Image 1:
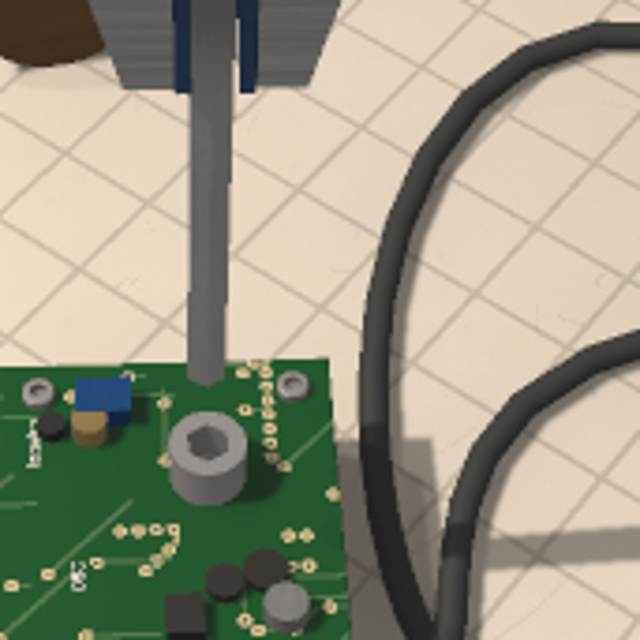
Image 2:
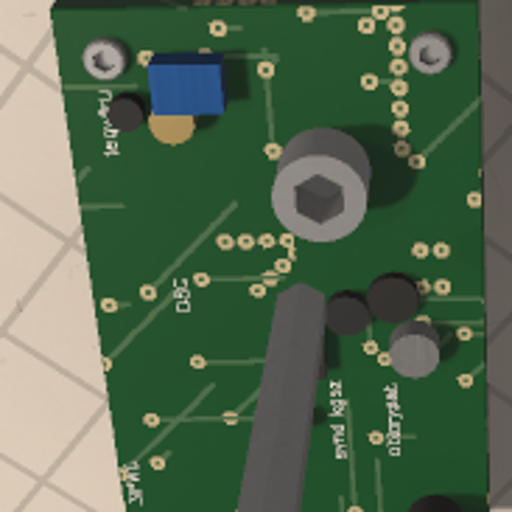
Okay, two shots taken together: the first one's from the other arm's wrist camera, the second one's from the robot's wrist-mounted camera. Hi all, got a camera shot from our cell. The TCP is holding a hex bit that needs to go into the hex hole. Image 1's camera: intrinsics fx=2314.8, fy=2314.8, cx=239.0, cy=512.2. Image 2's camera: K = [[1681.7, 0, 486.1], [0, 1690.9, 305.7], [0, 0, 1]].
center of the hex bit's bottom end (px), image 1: (206, 371)
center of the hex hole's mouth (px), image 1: (207, 442)
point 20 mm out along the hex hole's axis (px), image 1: (208, 353)
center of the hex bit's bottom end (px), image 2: (302, 304)
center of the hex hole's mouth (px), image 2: (319, 199)
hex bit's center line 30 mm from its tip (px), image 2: (274, 477)
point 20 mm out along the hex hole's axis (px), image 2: (303, 286)
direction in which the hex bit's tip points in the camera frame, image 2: [-0.02, -0.49, 0.87]
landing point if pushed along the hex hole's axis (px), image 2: (317, 218)
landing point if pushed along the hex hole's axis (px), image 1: (205, 457)
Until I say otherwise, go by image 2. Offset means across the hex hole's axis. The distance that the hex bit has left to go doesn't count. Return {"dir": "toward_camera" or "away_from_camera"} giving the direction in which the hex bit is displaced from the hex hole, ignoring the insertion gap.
{"dir": "away_from_camera"}
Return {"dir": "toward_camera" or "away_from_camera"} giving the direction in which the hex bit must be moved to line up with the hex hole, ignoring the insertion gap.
{"dir": "toward_camera"}
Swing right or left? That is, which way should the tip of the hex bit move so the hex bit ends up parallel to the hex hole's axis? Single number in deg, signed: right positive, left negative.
1
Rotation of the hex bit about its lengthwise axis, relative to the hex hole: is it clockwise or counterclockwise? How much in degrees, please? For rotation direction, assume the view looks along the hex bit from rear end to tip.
clockwise, 1°
